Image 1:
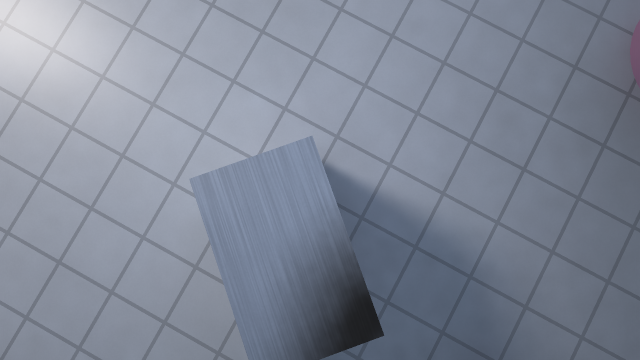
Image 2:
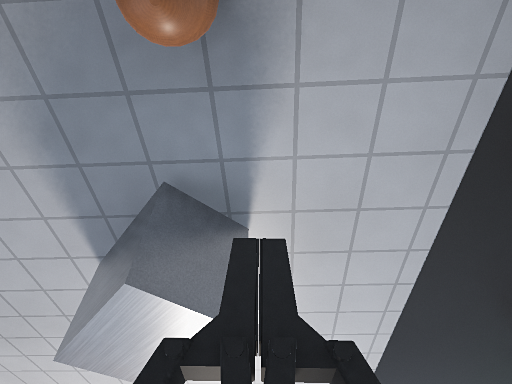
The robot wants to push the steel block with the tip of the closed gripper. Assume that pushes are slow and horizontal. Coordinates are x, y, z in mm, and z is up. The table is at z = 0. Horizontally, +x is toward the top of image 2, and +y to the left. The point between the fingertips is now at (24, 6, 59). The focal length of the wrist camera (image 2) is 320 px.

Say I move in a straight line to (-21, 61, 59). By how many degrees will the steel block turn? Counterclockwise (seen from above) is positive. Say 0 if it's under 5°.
18

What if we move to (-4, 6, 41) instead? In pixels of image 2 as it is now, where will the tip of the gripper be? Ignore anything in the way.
(259, 256)

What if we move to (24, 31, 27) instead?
(201, 188)
